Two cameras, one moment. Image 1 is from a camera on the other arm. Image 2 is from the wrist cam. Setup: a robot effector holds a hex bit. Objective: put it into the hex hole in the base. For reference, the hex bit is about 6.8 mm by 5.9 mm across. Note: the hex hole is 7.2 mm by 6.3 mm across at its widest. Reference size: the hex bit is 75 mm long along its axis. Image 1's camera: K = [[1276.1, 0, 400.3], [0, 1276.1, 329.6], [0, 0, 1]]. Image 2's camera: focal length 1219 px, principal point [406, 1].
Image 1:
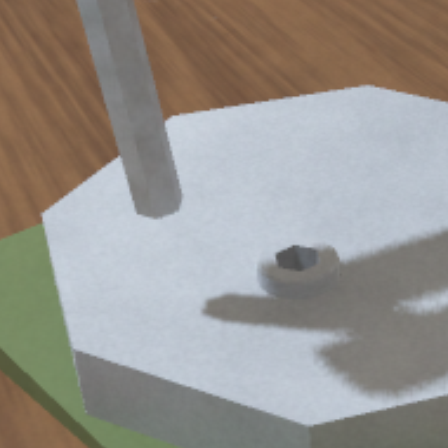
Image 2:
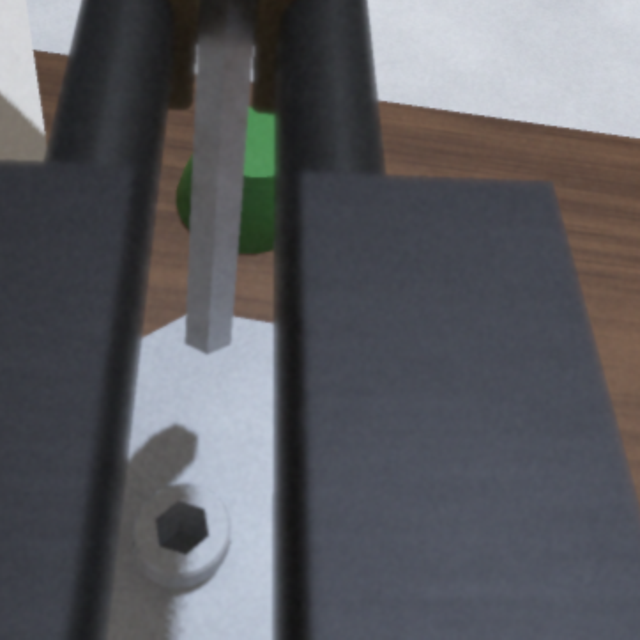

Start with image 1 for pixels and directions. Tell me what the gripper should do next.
Tilt the hex bit's rear end 6° to the right, pivoting on its tip. Turn it 12° anticlockwise, as seen from its rear end. Shift the hex bit 18 mm to the right and 5 mm away from the viewer. Then push it straight in.
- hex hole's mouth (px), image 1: [297, 258]
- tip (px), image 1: [160, 207]
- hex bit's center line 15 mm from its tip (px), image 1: [134, 110]
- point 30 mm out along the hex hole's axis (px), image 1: [286, 70]
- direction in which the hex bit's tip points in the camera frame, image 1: [0.10, 0.77, 0.63]
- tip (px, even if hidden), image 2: [208, 335]
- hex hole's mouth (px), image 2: [182, 527]
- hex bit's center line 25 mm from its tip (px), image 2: [216, 196]
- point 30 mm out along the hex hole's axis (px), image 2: [183, 396]
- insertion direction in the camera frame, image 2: [-0.12, 0.76, 0.64]
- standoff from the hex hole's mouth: 14 mm
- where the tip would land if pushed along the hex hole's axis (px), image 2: [206, 393]
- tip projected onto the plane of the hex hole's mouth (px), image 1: [171, 288]

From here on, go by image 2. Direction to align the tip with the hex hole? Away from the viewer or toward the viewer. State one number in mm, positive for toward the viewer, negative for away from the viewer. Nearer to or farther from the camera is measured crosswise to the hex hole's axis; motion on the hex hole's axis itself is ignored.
+19

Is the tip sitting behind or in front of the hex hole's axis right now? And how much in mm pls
19 mm behind
